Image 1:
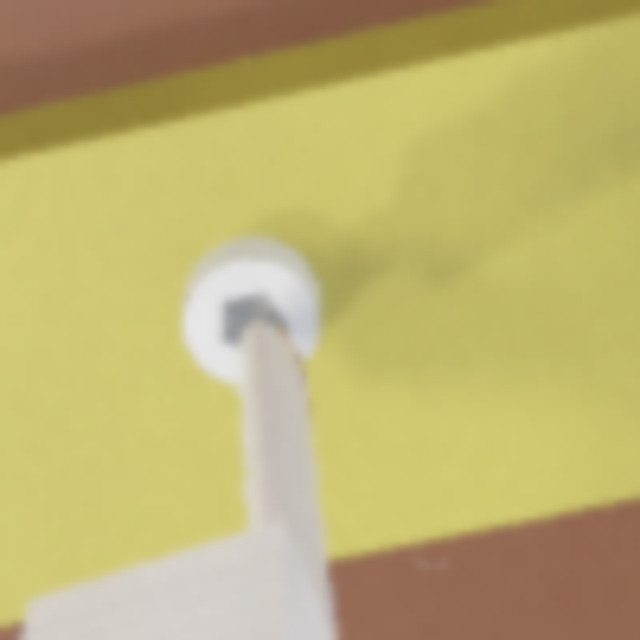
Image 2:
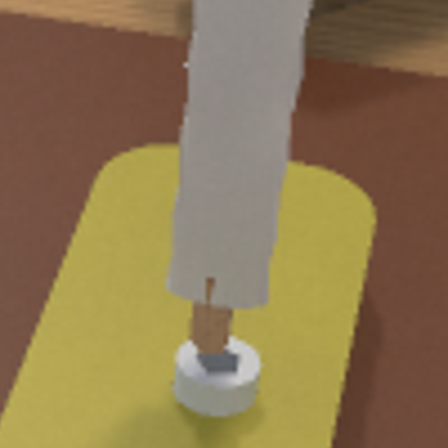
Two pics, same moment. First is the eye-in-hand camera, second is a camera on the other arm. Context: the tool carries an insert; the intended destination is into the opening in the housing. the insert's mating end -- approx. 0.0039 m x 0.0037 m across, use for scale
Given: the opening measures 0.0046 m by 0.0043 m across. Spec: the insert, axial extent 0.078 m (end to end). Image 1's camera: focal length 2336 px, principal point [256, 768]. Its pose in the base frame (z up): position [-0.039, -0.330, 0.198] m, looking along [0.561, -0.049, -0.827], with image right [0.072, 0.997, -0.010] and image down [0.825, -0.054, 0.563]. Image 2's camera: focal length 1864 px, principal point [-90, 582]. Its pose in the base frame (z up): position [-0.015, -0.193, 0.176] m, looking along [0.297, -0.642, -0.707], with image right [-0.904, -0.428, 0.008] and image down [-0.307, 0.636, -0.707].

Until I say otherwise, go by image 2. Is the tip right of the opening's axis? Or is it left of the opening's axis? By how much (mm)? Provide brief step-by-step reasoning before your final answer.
Tip at [210, 342], opening at [218, 360]
Gap along the axis ≈ 2.6 mm
Pushed straight in, it lands at [206, 364]
Its miss has a component of 11.6 px left
Scale that way ≈ 10.38 px/mm
Offset = 11.6 / 10.38 = 1.1 mm
So: Left, 1.1 mm
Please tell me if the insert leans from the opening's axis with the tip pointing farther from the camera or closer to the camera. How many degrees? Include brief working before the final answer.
Tip at [210, 342]
30 mm back along its center line: [244, 67]
If it were straight, that would be at [253, 60]
The difference has a component of 7.4 px closer to the camera
At about 5.96 px/mm, that's 7.4 / 5.96 = 1.2 mm
Its rear end leans asin(1.2 / 30) = 2° that way, so its tip points farther from the camera
So: Farther, 2°
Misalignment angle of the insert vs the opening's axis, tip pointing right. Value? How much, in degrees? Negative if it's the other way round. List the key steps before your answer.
Tip at [210, 342]
30 mm back along its center line: [244, 67]
If it were straight, that would be at [253, 60]
The difference has a component of 7.7 px left
At about 11.94 px/mm, that's 7.7 / 11.94 = 0.6 mm
Its rear end leans asin(0.6 / 30) = 1° that way, so its tip points right
So: 1
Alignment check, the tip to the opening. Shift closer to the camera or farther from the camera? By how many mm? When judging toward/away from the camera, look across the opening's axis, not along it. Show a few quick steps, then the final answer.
Image 2: tip at [210, 342], opening at [218, 360]
Image 1: tip at [270, 353], opening at [251, 323]
Let g be the gap along the axis, d the offset away from image 2's camera, and s the offset to the right in image 2
s ≈ -1.1 mm
In image 2 it looks 1.6 mm out along the axis: 0.79 g + 0.61 d = 1.6
In image 1 it looks 1.2 mm across the axis (right is positive): -0.95 d - 0.33 s = 1.2
Solving: g = 2.7 mm, d = -0.9 mm
So: Farther, 0.9 mm
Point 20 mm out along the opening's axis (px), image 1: [247, 472]
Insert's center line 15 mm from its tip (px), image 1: [281, 468]
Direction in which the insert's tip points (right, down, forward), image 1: [-0.04, -0.57, 0.82]
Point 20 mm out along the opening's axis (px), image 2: [246, 184]
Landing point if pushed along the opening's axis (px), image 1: [270, 335]
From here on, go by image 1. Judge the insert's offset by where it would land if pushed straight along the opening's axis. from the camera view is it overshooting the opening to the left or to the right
to the right
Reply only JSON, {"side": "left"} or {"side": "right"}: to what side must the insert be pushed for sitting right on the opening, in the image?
{"side": "left"}
